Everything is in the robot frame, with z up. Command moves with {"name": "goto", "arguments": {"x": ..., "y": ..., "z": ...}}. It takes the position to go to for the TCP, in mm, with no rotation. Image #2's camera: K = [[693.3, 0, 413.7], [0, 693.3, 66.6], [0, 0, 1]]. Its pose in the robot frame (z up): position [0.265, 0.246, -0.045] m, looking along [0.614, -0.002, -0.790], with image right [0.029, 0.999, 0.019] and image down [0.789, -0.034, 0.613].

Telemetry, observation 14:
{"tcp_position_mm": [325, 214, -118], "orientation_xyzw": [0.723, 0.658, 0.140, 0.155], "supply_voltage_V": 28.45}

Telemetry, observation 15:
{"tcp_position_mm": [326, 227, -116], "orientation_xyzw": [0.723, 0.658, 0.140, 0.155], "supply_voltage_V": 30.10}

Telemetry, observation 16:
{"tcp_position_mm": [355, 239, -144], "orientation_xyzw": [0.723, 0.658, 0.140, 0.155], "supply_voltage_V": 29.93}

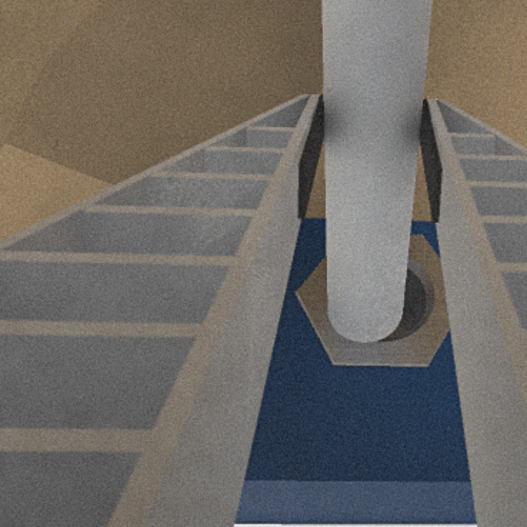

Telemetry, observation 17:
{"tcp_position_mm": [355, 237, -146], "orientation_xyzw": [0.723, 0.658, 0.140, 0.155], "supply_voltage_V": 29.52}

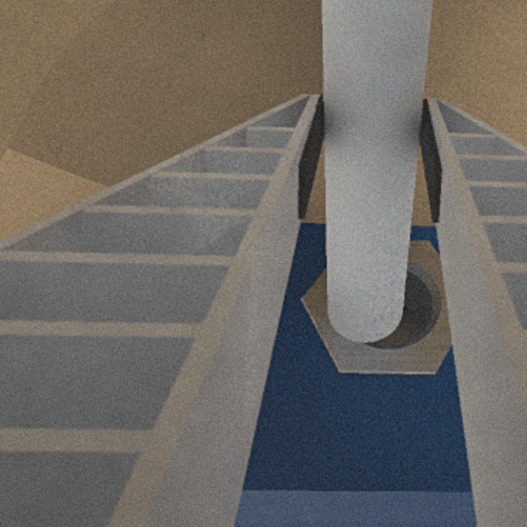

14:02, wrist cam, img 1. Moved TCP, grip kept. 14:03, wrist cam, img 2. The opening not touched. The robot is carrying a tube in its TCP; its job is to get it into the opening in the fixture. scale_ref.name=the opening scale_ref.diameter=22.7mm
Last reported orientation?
[0.723, 0.658, 0.140, 0.155]

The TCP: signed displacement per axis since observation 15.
[29, 10, -30]

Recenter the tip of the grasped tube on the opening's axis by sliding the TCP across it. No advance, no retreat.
{"name": "goto", "arguments": {"x": 356, "y": 243, "z": -148}}
